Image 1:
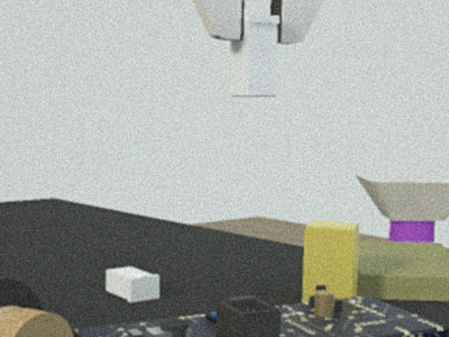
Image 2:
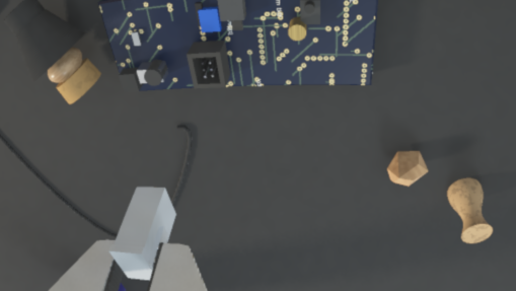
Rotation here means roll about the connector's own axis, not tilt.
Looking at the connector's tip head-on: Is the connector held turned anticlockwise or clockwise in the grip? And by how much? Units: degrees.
0°
